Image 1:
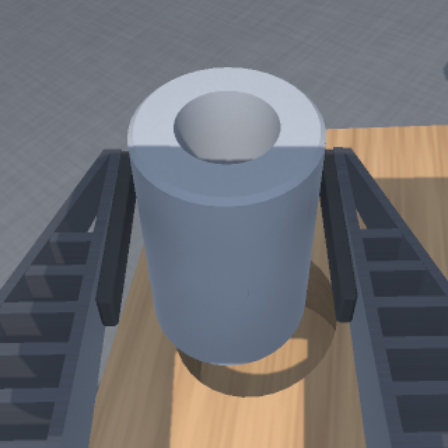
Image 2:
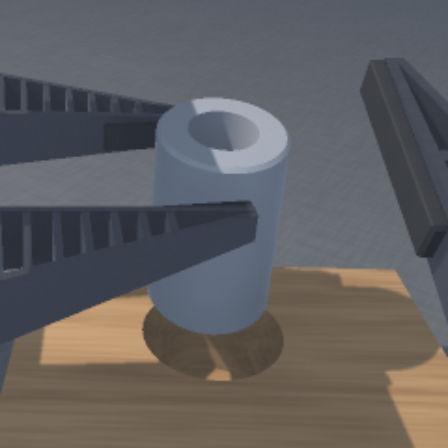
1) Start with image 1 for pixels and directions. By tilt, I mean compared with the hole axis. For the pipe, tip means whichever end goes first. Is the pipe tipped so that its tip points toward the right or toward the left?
Its tip points toward the left.
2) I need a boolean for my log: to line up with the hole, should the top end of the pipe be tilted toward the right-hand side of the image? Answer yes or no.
no
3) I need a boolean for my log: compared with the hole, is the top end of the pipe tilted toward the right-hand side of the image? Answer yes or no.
yes
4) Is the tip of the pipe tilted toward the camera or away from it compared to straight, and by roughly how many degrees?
Away from the camera, 4°
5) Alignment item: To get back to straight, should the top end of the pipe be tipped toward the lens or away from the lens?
The top end should be tipped 4° away from the lens.
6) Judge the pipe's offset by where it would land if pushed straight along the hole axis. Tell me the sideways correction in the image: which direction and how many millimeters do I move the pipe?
Right, 3 mm
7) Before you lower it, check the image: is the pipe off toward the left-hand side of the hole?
Yes
